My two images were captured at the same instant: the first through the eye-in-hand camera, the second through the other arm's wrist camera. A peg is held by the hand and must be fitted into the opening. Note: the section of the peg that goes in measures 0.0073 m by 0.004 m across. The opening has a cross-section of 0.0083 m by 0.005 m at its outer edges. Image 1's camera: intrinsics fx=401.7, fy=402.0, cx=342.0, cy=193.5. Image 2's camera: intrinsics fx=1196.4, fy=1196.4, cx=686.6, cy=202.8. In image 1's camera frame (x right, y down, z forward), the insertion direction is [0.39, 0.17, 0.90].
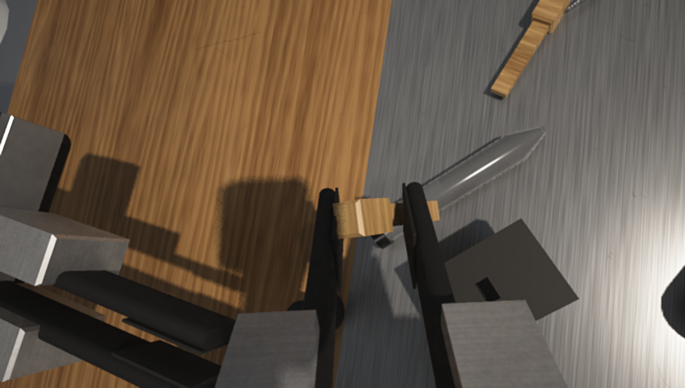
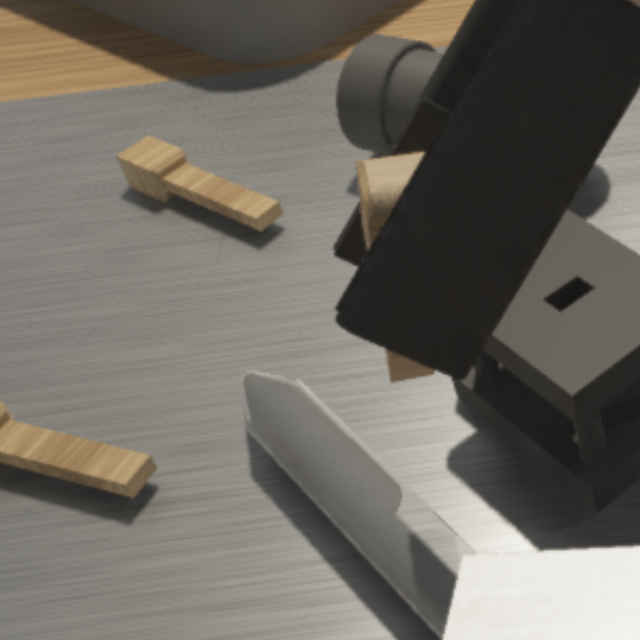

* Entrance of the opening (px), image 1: (487, 290)
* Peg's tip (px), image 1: (433, 210)
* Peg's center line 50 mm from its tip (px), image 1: (350, 219)
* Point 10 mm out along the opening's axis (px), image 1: (485, 291)
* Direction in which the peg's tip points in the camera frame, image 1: [0.65, -0.02, 0.76]
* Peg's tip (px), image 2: (410, 368)
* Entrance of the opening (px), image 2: (568, 293)
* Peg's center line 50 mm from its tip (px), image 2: (401, 189)
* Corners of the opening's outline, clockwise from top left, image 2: (543, 299), (577, 276), (594, 287), (560, 311)
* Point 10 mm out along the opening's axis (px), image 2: (561, 253)
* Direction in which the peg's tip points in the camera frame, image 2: [-0.16, 0.59, 0.79]
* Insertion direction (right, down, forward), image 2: [0.08, 0.78, 0.62]
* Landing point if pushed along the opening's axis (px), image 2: (420, 397)
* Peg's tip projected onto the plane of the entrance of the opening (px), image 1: (437, 213)

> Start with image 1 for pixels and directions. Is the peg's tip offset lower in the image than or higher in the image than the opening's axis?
Higher

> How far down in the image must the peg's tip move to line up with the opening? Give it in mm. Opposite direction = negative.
+29.3

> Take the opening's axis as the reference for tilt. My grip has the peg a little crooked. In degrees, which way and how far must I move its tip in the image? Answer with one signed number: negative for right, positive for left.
17.8°

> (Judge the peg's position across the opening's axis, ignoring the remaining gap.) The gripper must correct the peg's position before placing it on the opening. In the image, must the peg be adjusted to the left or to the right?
To the right

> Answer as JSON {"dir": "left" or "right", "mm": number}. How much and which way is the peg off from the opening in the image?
{"dir": "left", "mm": 16.8}

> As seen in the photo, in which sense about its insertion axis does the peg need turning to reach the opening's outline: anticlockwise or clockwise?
anticlockwise

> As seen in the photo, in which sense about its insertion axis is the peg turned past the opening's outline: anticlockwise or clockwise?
clockwise

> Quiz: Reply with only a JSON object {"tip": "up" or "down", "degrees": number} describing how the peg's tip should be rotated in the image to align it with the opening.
{"tip": "down", "degrees": 9.1}

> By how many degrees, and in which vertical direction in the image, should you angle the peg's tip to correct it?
9.1° down

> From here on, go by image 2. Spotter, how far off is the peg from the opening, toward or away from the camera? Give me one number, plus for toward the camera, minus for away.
+16.1 mm

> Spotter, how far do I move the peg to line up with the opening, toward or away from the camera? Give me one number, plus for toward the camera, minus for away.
-16.1 mm

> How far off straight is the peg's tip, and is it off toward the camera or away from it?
18.2°, away from the camera

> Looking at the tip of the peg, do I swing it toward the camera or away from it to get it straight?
Toward
